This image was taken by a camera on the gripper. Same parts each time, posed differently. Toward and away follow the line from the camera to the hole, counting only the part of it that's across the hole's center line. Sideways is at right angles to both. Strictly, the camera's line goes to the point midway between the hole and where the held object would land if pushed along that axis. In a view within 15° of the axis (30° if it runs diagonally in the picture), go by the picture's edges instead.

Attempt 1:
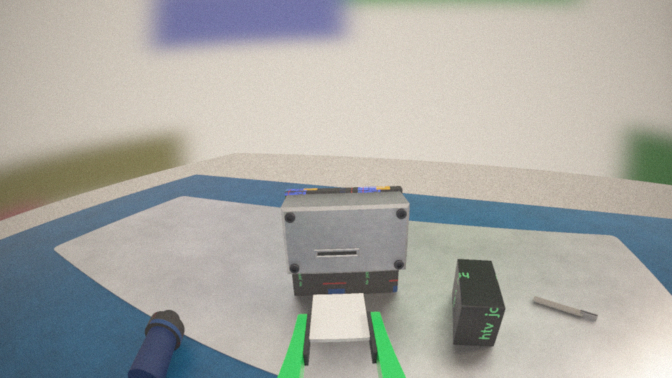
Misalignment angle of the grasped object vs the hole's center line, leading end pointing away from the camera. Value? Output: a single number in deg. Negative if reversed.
0
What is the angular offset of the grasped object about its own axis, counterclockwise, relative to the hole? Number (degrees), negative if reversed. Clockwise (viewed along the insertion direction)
0
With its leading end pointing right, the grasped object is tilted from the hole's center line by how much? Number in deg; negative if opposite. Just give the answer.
0
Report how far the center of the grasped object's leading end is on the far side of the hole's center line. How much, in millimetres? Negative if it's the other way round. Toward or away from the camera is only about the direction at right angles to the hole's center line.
0
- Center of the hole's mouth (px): [337, 253]

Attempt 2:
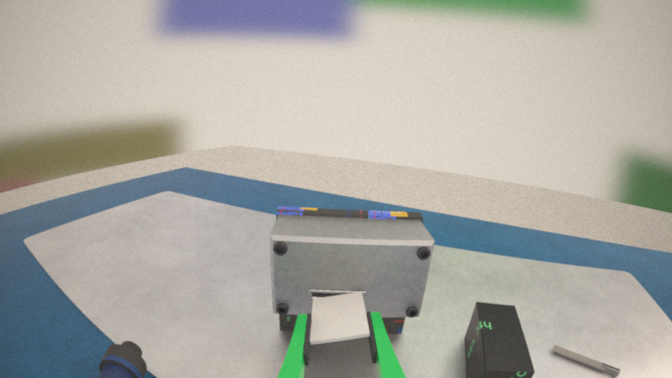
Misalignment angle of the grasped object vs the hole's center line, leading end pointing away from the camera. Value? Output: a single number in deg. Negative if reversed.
2
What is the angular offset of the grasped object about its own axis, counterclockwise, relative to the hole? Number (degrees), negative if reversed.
12
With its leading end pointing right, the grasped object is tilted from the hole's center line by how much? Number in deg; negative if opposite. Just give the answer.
-1
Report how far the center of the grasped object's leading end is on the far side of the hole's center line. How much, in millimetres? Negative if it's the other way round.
0
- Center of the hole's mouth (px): [337, 296]

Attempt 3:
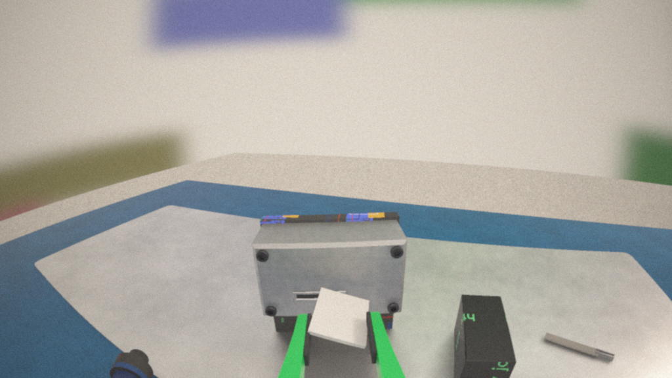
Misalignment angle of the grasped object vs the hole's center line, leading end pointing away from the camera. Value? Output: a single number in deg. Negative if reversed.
-1
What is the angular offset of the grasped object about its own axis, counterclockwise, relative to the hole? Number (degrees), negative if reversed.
-17
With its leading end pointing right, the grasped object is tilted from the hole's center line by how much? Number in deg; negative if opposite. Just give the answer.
8
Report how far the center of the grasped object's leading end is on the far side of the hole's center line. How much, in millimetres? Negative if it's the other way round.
-7
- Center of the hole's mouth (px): [319, 296]

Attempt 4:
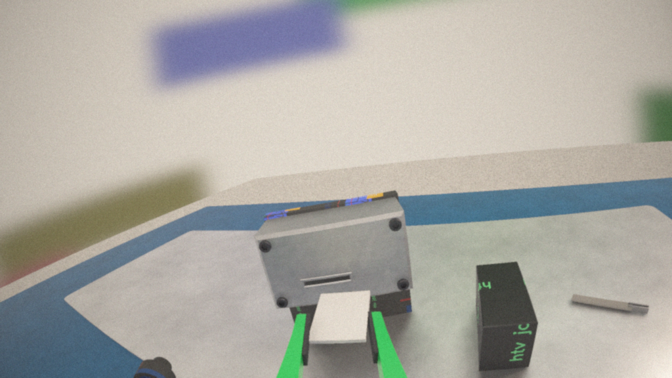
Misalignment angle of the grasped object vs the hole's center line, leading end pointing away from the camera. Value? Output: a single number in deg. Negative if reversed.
-7
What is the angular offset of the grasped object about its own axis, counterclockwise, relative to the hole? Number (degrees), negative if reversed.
-1
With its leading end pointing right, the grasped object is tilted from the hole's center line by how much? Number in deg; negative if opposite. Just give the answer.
6
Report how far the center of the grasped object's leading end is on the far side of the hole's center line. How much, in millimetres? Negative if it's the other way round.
-1
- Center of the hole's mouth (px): [326, 281]

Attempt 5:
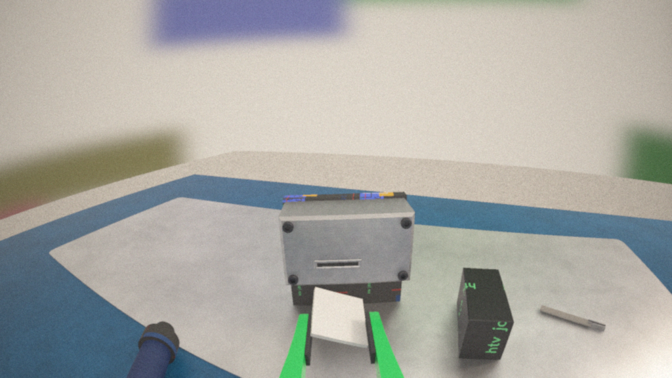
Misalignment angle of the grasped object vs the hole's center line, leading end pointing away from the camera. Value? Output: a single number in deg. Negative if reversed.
-2
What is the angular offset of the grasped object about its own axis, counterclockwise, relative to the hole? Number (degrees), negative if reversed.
-20
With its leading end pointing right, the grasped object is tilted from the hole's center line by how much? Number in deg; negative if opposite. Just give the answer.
0
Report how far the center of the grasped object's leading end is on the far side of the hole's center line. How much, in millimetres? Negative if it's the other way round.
-2
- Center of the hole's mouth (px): [337, 265]

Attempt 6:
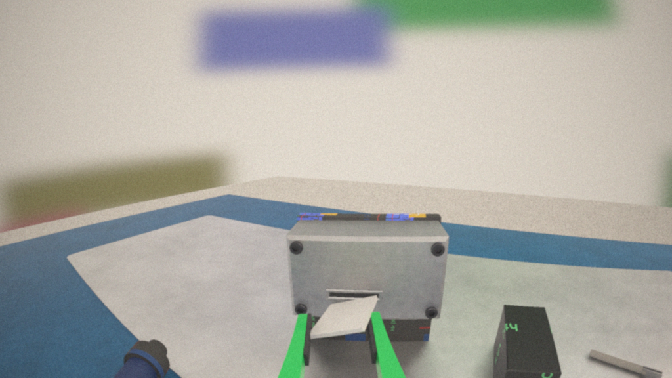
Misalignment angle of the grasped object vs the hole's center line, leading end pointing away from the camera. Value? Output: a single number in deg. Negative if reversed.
5
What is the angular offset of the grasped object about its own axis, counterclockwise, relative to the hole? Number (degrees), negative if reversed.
18
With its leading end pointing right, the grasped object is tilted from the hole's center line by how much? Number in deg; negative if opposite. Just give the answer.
10
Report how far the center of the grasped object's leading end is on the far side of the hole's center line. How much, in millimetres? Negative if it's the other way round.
2
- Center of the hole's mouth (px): [353, 296]

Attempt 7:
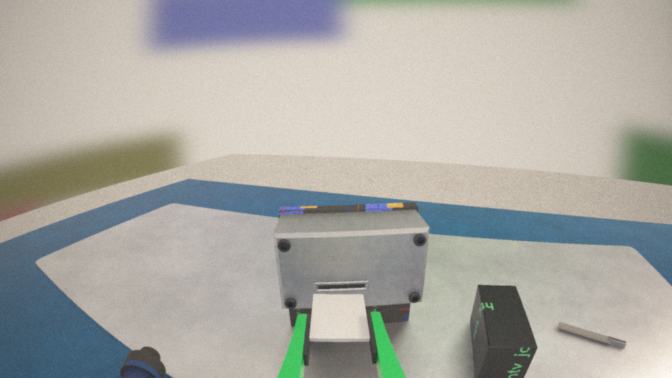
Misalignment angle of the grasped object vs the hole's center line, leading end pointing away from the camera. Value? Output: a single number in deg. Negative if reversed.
0
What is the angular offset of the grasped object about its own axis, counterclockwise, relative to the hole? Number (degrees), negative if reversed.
-3
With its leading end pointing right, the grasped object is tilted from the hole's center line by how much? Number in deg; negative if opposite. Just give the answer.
1
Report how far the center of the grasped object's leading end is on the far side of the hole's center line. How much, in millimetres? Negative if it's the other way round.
-1
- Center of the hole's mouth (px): [341, 287]

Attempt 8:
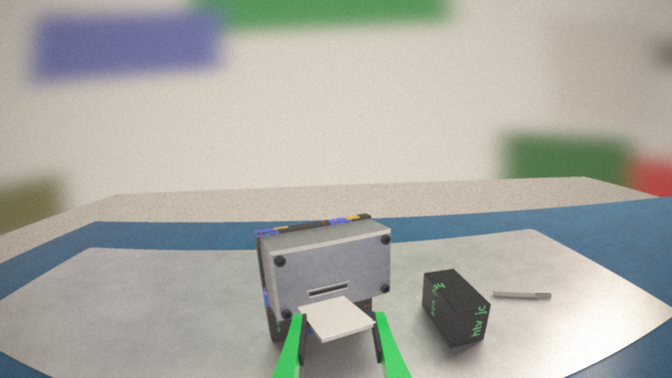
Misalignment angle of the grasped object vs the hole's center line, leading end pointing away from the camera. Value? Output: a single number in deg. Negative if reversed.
5
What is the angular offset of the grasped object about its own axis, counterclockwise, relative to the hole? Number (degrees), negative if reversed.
0
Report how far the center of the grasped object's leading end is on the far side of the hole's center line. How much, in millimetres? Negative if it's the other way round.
-17
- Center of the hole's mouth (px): [329, 290]
